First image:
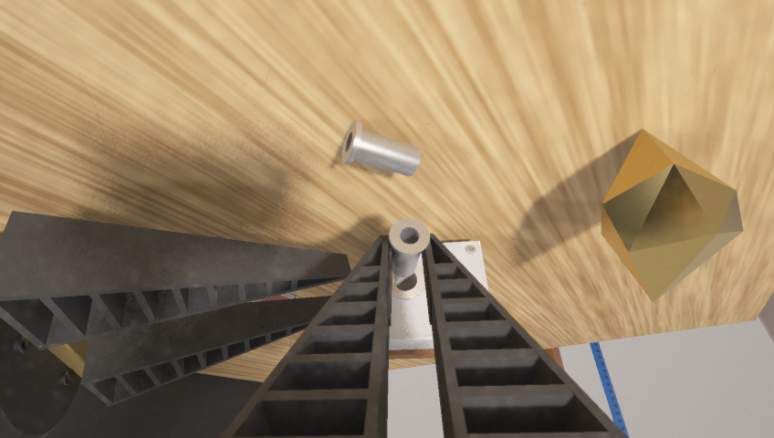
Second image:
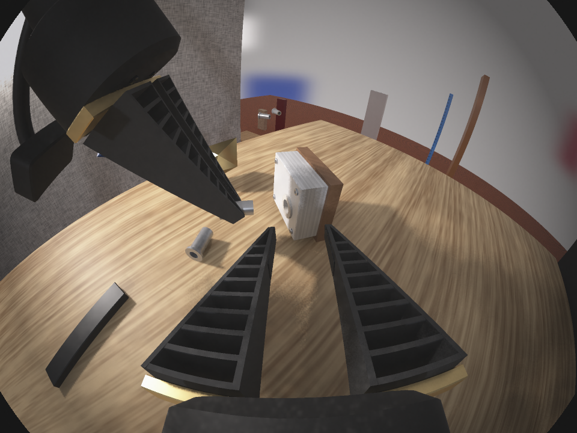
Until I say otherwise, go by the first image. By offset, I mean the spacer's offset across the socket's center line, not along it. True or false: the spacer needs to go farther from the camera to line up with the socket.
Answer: True
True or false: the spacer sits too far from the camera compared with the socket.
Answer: False
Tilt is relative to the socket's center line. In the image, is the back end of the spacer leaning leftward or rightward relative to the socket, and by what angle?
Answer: Rightward, 8.6°
